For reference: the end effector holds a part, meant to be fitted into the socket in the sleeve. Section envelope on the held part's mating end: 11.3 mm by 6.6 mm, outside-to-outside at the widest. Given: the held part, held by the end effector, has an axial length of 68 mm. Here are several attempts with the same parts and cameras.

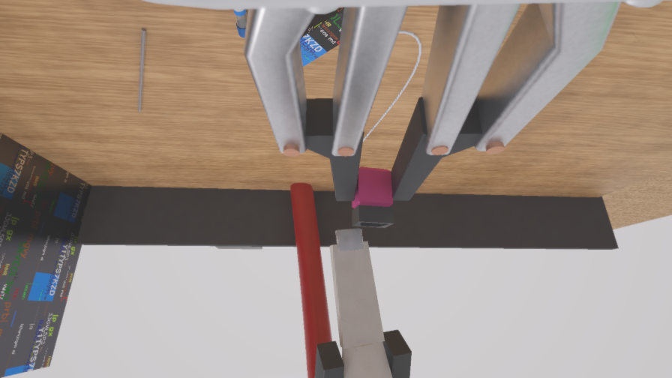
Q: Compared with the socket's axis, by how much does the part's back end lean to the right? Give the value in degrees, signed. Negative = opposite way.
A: 8
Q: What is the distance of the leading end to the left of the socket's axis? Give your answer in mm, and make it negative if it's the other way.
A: 10.9
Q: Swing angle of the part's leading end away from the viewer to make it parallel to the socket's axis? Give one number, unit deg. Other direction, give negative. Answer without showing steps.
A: 3
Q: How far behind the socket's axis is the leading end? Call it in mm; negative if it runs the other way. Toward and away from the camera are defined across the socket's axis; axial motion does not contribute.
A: 3.4
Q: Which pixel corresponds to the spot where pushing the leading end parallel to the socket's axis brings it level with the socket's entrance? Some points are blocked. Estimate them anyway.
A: (346, 226)
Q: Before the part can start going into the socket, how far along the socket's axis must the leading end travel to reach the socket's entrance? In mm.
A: 1.6 mm

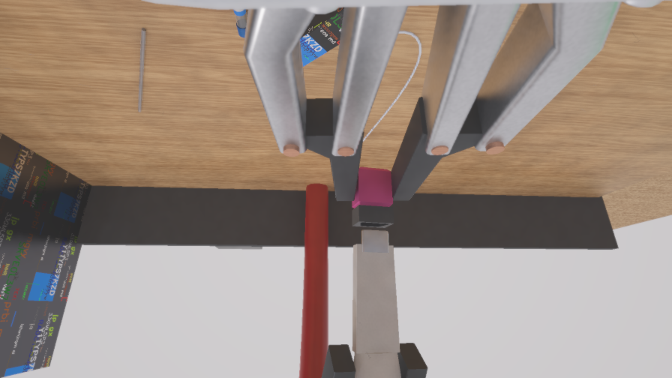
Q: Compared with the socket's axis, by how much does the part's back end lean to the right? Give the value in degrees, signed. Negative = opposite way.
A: 0
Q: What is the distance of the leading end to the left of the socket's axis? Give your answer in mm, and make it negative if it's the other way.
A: 0.0
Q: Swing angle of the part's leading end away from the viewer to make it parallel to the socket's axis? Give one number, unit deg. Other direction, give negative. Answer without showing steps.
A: 0
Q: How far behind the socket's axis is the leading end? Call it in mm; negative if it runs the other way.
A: 0.0
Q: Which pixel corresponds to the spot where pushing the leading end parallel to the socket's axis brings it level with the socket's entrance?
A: (372, 224)
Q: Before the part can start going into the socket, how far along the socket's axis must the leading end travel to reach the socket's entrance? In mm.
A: 2.8 mm

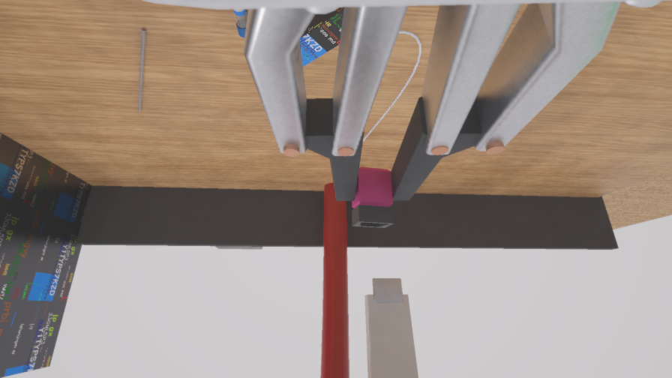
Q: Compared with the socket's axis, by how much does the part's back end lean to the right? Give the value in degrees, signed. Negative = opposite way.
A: 3
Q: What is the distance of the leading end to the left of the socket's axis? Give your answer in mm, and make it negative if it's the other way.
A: -4.2
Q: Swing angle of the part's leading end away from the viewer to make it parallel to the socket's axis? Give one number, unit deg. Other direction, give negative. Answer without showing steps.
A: -7
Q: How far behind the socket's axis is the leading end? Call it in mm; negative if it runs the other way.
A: -2.0
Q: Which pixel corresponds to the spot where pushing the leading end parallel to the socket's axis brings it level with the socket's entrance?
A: (382, 223)
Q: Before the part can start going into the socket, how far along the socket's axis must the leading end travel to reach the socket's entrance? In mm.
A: 21.9 mm

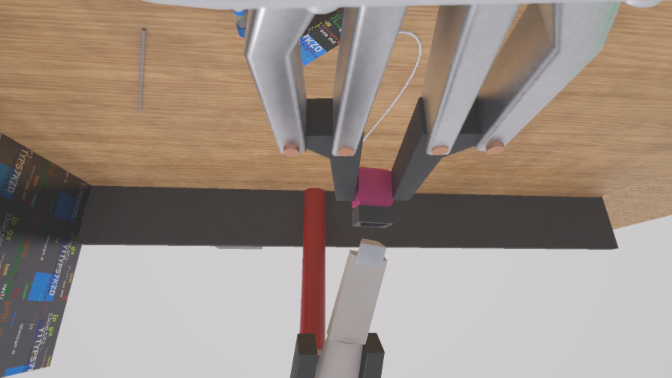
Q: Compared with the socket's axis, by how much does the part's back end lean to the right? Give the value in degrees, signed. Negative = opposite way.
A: -16
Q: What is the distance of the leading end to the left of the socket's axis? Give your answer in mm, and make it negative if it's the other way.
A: 0.4
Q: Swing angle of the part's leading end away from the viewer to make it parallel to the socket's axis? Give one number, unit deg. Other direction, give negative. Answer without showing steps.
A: 25
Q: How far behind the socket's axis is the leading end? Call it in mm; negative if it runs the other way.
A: 2.4
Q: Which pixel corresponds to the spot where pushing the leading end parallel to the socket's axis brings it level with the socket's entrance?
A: (371, 225)
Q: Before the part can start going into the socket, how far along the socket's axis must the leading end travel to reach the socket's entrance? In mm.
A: 7.0 mm

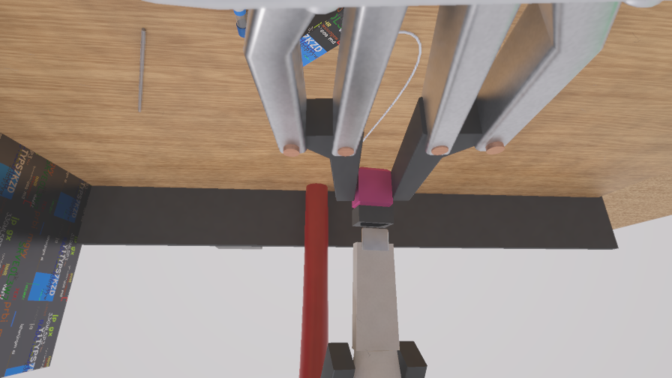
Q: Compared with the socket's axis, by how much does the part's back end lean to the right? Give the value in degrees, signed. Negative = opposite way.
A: 0
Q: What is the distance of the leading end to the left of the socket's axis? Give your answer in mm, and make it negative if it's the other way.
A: 0.0
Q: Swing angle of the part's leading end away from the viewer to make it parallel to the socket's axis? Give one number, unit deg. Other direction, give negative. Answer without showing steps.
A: 0
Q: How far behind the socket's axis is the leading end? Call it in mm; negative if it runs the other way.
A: 0.0
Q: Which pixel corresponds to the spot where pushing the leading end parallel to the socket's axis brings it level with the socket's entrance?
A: (372, 224)
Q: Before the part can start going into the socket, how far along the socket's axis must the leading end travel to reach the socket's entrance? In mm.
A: 2.1 mm

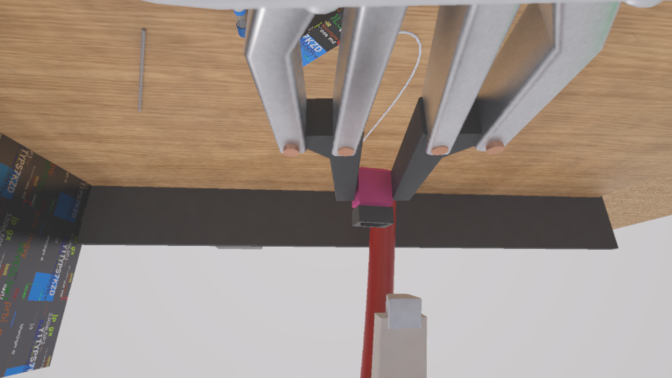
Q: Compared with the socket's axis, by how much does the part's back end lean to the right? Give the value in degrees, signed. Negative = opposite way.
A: -4
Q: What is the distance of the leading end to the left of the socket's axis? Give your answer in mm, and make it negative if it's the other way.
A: -9.2
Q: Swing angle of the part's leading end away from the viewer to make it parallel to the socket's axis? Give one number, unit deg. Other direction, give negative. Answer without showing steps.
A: 12
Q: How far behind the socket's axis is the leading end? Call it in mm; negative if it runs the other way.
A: -23.0
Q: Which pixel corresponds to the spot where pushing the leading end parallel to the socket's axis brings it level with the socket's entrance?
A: (397, 211)
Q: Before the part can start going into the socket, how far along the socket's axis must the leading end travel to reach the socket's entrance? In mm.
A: 27.5 mm

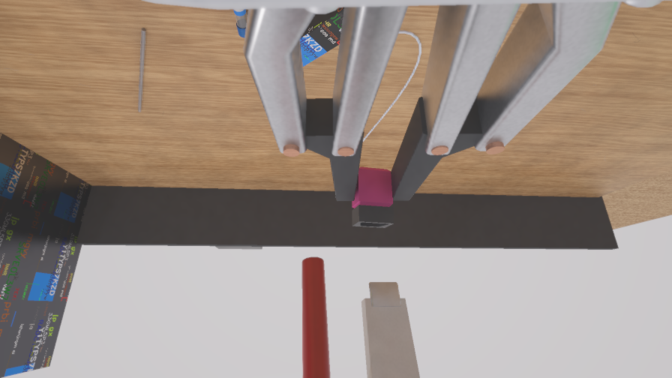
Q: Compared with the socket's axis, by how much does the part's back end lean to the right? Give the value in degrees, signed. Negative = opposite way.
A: 5
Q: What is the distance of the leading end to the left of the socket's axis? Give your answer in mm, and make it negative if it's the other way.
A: -2.6
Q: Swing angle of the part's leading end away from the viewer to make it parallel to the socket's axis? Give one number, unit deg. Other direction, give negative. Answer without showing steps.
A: -15
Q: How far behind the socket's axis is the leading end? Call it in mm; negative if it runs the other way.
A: -3.7
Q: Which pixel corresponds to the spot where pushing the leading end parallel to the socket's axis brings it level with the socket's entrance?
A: (379, 222)
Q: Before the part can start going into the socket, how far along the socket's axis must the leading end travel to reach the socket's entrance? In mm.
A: 23.8 mm

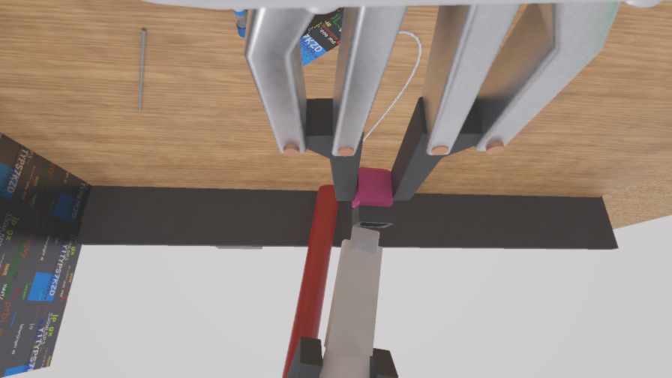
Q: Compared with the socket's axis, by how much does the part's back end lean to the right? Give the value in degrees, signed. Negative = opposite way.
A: -9
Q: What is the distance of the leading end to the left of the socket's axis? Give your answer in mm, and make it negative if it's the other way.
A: 3.5
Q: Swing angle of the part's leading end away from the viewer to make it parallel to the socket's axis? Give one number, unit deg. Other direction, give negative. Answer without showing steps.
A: -4
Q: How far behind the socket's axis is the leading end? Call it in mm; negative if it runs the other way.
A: -2.8
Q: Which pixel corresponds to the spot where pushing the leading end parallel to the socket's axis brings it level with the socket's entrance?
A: (364, 223)
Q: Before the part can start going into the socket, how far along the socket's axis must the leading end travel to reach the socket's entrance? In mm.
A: 2.7 mm
